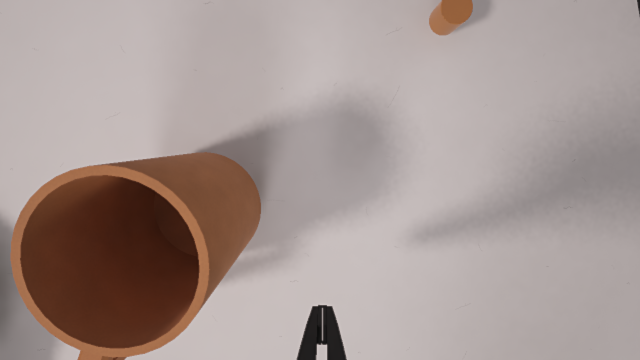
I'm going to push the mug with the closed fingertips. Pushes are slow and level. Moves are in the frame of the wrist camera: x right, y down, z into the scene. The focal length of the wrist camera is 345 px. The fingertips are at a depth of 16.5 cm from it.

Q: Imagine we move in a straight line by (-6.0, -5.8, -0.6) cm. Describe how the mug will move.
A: It slides, and turns counterclockwise by about 40° (seen from above).
